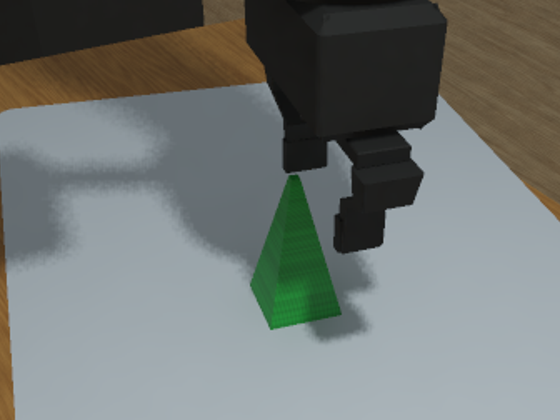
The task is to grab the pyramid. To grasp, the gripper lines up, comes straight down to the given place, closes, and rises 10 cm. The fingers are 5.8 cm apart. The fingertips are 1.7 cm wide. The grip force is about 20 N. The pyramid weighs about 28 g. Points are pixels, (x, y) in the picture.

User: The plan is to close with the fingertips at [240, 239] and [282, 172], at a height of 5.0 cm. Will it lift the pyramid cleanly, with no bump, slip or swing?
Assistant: No.
